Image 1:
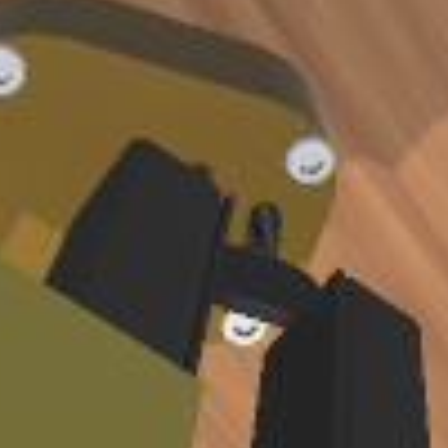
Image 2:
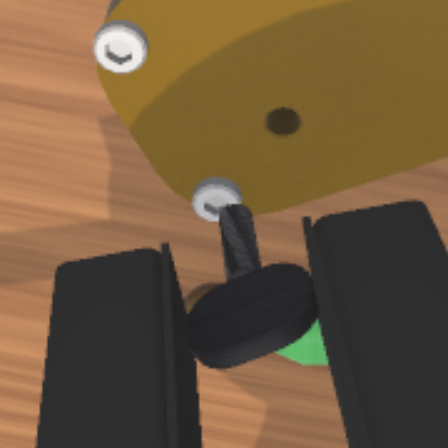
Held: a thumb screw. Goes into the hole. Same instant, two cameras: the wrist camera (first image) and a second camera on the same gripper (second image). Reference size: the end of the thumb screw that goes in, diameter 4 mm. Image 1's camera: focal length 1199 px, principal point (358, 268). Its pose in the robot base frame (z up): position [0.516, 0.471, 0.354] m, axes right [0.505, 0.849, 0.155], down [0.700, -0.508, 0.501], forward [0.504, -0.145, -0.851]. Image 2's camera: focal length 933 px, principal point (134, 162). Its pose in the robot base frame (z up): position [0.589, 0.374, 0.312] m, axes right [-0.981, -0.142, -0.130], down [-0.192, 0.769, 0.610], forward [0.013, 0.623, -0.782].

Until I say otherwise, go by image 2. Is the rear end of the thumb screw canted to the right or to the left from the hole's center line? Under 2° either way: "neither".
Right
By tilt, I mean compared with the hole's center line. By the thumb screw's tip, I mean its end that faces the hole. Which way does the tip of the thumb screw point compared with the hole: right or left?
Left
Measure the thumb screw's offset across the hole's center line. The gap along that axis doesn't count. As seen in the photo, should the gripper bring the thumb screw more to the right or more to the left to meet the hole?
It should bring it more to the right.
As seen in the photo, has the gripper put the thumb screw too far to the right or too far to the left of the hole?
It has put it too far to the left.
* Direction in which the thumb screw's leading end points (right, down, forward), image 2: [0.00, -0.54, 0.84]
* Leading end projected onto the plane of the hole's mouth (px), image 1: (257, 174)
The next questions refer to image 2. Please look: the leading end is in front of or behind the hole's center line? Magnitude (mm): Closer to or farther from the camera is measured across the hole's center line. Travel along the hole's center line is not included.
Behind, 5.7 mm
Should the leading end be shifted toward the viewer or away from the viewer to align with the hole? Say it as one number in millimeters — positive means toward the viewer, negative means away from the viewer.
+5.7
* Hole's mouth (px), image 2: (283, 123)
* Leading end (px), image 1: (265, 216)
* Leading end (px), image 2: (235, 216)
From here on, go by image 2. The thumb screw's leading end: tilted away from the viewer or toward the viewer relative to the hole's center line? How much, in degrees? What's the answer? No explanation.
Away, 5°
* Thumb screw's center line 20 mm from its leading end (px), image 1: (252, 300)
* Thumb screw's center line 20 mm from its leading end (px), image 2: (253, 336)
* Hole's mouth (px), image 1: (196, 178)
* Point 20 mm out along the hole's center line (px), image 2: (282, 233)
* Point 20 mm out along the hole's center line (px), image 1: (203, 257)
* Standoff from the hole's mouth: 11.2 mm
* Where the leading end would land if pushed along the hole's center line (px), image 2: (239, 158)
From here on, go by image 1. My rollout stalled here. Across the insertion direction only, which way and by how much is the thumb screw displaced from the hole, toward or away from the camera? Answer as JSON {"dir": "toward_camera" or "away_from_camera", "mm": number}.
{"dir": "away_from_camera", "mm": 0.6}
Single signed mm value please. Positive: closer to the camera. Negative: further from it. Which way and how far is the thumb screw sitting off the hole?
-0.6
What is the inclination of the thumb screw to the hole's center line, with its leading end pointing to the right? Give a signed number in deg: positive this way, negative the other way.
+9
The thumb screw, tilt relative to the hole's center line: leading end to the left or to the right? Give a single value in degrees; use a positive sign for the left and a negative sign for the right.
-9
